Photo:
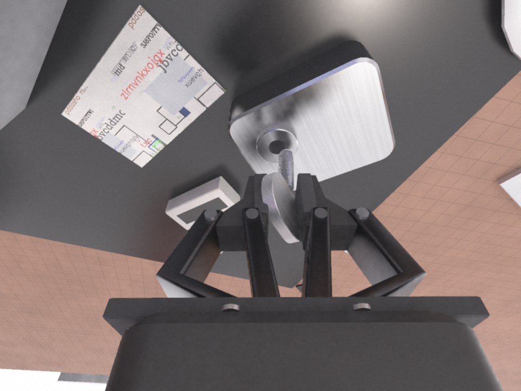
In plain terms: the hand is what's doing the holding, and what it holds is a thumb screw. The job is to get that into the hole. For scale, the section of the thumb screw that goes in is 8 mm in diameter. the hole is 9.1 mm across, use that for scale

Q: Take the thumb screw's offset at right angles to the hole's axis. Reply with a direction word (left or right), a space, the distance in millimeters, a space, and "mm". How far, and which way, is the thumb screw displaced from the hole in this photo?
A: right 4.5 mm
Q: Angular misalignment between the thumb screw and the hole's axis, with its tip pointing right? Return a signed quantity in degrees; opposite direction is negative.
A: 5
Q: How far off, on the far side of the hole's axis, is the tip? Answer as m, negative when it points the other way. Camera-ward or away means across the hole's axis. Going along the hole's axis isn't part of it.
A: 0.0022
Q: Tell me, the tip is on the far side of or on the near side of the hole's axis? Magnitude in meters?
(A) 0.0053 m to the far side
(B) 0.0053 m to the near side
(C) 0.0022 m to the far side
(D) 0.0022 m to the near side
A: C
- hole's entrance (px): x=277, y=147
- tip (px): x=286, y=154
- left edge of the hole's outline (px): x=268, y=148
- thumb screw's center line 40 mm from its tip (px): x=284, y=212
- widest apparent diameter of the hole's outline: 17 px
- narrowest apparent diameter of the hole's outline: 14 px
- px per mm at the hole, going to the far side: 1.6
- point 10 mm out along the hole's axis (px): x=277, y=159
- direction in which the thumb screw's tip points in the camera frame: [0.09, -0.71, 0.70]
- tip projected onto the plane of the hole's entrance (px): x=286, y=149
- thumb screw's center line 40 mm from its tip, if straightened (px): x=292, y=213
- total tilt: 5°
